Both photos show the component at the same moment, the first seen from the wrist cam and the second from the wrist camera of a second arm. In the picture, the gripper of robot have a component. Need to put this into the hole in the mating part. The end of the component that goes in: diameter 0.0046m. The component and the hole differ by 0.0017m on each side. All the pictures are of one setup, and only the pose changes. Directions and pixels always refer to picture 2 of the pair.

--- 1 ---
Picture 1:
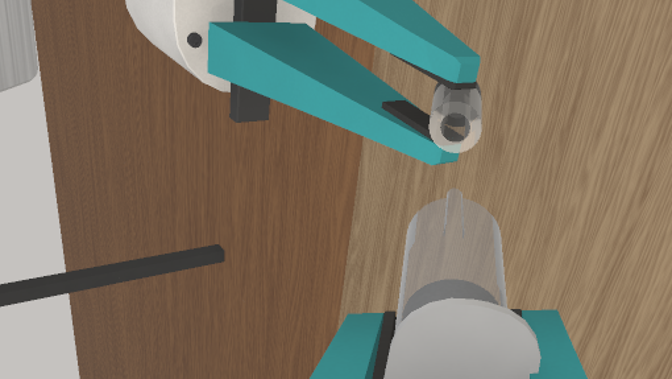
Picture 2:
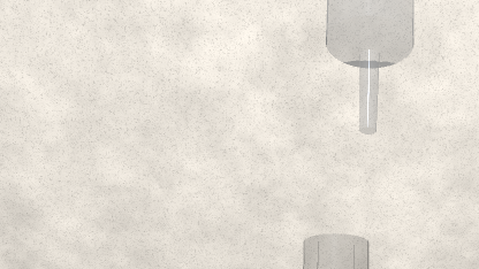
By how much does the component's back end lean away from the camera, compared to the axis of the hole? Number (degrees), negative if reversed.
1.3
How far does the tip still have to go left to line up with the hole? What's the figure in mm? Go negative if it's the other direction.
6.9

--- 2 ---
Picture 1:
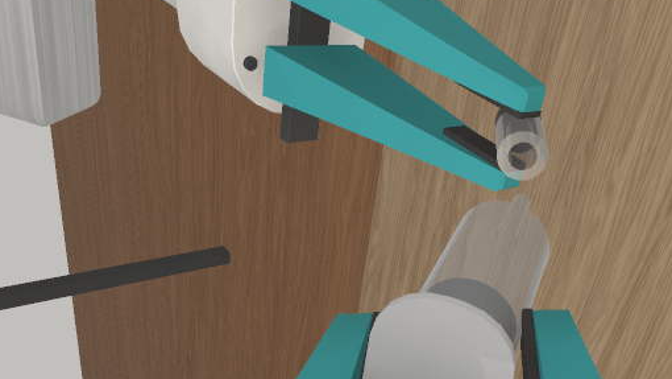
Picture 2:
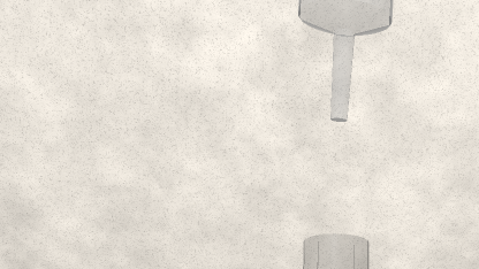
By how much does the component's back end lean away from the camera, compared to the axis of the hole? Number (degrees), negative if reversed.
-13.8
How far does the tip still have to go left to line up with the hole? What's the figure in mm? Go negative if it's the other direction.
0.3

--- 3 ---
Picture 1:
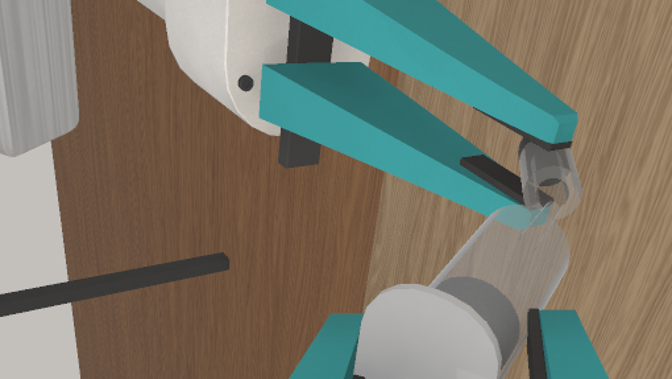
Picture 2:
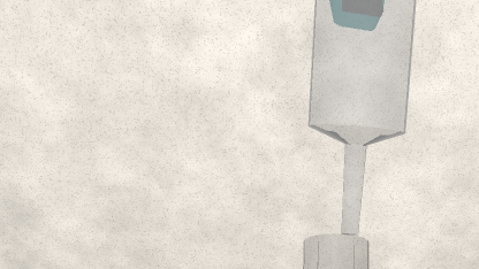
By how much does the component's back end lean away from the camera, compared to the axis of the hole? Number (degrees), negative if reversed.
-21.0
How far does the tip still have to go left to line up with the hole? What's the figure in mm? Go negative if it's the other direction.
2.9

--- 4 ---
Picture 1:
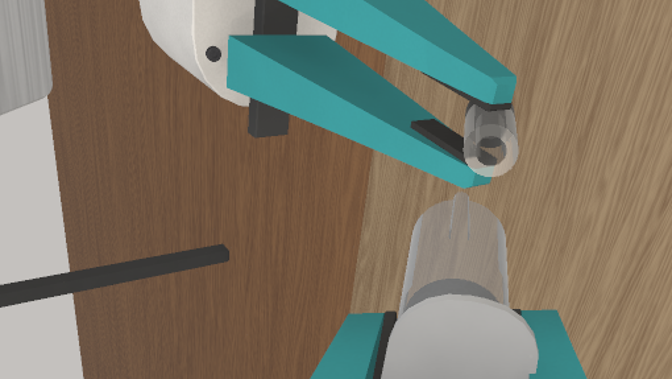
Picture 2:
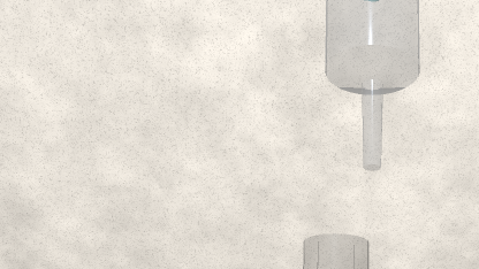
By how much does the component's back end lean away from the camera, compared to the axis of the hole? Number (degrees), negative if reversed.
-0.2
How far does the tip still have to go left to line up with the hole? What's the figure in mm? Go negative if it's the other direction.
7.5
